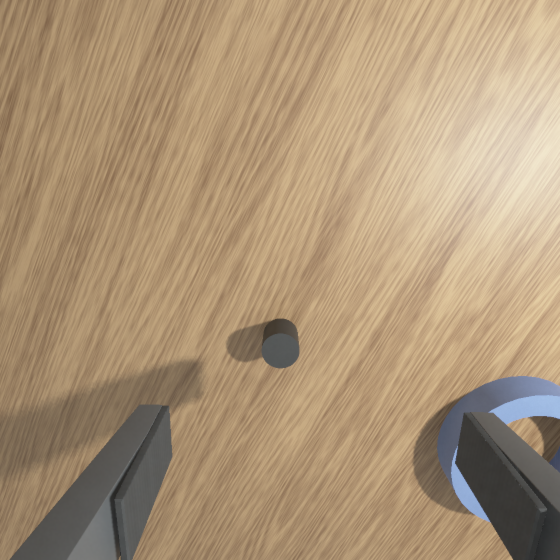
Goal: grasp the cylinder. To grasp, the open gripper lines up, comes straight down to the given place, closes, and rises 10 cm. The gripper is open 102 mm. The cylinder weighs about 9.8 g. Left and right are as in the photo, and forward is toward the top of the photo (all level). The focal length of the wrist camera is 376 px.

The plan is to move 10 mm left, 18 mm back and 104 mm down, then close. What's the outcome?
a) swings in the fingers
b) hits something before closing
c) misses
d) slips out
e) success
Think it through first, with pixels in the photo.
Open fingertips: [204, 348] and [365, 352]
Their height above the table: 19 mm
Way in: clear.
The fingers overlap it by 6 mm from their tips.
Width at the pads: 22 mm
Once gripped, the pads press on it head-on.
Weight: about 9.8 g
Center of mass: [280, 342], 2 mm horizontally from the middle of where it's gripped
The pads can hold that.
Answer: e
